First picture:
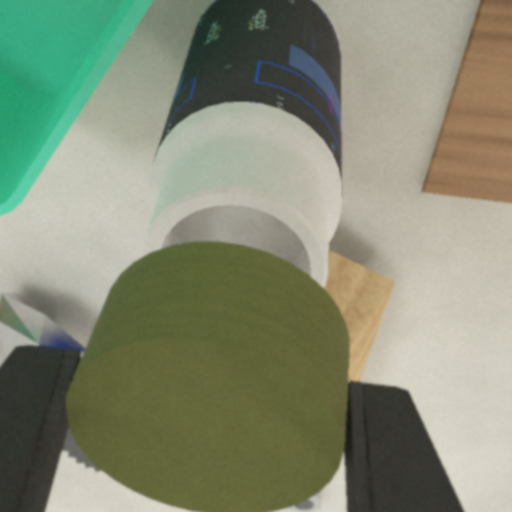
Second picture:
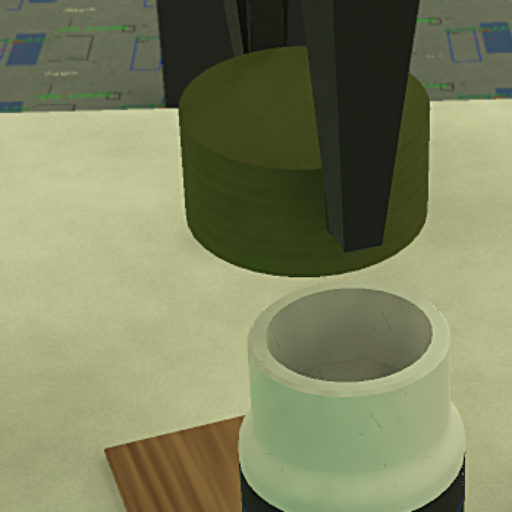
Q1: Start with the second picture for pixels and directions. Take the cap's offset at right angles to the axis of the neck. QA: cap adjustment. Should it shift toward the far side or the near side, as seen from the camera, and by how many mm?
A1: Far side, 1.4 mm

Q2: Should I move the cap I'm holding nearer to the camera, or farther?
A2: I should move it farther.

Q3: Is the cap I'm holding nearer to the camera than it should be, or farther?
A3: It's nearer than it should be.

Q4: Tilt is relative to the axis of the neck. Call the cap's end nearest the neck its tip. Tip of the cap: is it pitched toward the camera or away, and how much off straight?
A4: Away, 3°

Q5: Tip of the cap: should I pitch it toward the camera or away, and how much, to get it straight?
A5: Toward, 3°

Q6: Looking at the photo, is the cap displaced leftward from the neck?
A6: Yes

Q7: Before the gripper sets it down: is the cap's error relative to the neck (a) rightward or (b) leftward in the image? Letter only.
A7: b
